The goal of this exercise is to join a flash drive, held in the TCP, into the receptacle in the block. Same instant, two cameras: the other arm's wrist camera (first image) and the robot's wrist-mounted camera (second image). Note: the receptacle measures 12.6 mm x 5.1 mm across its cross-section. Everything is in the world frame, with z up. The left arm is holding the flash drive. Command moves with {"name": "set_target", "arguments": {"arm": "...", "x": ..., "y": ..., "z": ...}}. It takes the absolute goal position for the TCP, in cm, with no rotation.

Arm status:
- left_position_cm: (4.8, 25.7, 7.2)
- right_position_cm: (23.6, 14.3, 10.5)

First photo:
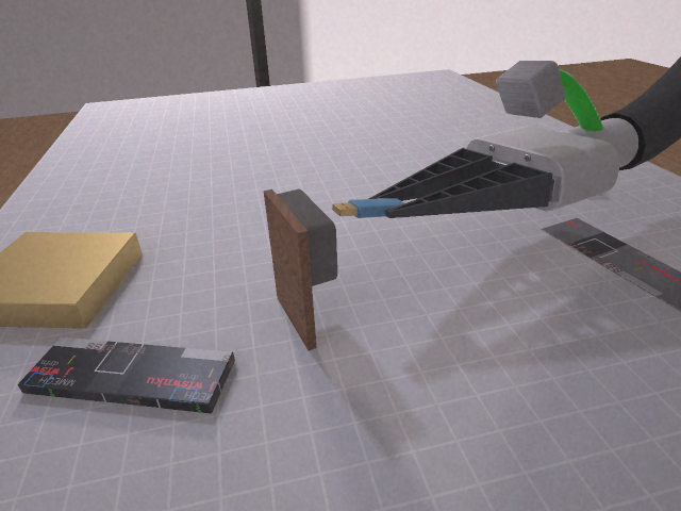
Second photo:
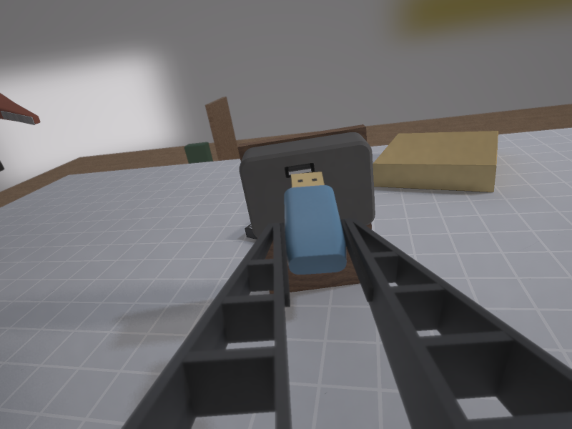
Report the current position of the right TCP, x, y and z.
(23.6, 14.3, 10.5)

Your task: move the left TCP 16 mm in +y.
{"name": "set_target", "arguments": {"arm": "left", "x": 4.8, "y": 27.3, "z": 7.2}}
